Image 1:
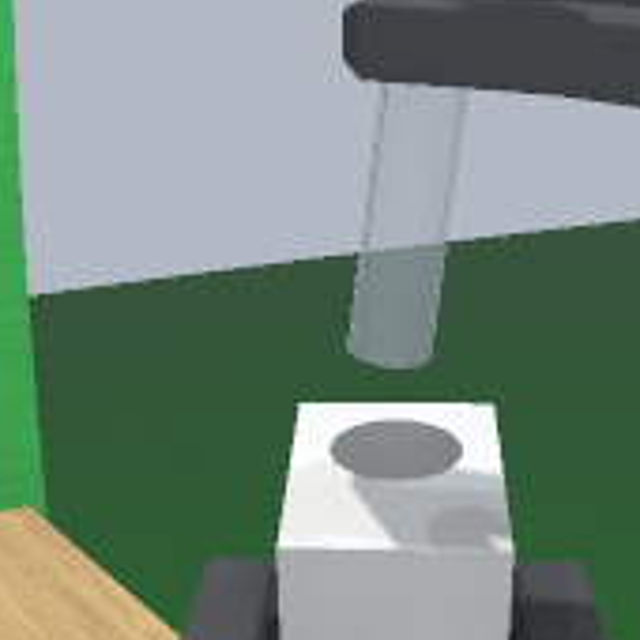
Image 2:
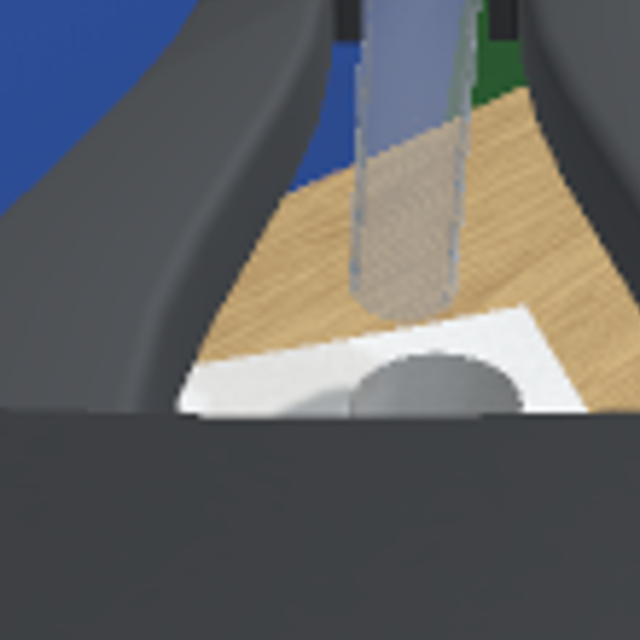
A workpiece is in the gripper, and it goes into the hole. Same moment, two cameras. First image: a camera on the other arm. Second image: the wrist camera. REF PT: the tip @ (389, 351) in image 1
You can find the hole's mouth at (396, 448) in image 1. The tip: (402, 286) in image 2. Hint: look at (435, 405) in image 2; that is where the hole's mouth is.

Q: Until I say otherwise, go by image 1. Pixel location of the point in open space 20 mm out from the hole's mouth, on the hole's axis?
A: (398, 258)

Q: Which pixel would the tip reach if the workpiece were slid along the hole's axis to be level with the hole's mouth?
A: (388, 459)

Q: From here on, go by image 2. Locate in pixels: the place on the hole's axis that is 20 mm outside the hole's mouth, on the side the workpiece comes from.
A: (434, 191)

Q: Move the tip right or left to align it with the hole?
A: right

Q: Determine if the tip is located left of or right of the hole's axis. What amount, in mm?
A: left, 2.4 mm

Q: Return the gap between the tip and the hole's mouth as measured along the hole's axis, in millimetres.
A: 11.5 mm

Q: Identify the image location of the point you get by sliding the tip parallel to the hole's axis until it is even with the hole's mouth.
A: (404, 404)

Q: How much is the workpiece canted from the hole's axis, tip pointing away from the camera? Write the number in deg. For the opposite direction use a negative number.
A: +6

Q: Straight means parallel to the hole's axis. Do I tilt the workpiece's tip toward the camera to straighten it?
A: Yes.

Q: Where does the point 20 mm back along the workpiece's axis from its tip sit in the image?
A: (416, 70)

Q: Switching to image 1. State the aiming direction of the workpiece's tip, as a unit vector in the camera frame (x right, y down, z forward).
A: [-0.13, 0.92, 0.36]

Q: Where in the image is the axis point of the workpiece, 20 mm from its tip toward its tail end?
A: (416, 145)
